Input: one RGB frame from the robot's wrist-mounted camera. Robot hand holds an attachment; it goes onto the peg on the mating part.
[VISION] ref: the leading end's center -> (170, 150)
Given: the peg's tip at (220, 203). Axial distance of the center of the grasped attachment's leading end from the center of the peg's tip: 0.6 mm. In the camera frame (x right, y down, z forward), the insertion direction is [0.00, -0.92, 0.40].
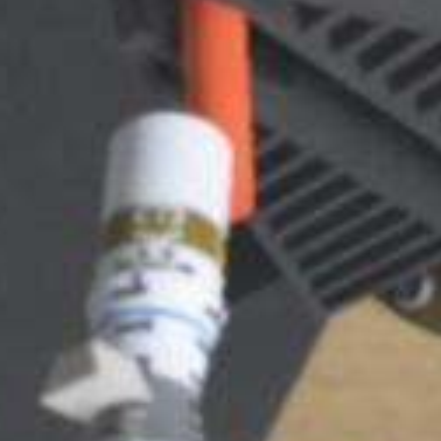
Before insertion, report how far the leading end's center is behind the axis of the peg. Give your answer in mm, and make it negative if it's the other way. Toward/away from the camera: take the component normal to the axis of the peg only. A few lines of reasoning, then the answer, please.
Leading end at (170, 150), peg at (220, 203)
Gap along the axis ≈ 0.6 mm
Pushed straight on, it lands at (170, 144)
Its miss has a component of 61.1 px toward the viewer
Scale that way ≈ 7.29 px/mm
Offset = 61.1 / 7.29 = 8.4 mm
=> -8.4

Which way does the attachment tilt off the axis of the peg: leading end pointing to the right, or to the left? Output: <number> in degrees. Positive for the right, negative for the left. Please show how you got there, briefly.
Leading end at (170, 150)
20 mm back along its center line: (150, 366)
If it were straight, that would be at (175, 367)
The difference has a component of 24.4 px to the left
At about 13.33 px/mm, that's 24.4 / 13.33 = 1.8 mm
Its tail end leans asin(1.8 / 20) = 5° that way, so its leading end points to the right
=> 5

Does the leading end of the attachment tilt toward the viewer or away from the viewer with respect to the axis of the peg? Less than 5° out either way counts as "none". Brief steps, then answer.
Leading end at (170, 150)
20 mm back along its center line: (150, 366)
If it were straight, that would be at (175, 367)
The difference has a component of 1.3 px toward the viewer
At about 6.44 px/mm, that's 1.3 / 6.44 = 0.2 mm
Its tail end leans asin(0.2 / 20) = 1° that way, so its leading end points away from the viewer
=> none

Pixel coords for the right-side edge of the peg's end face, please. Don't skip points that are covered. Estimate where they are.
(252, 202)

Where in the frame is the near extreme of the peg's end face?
(220, 184)

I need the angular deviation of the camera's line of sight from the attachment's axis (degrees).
52°
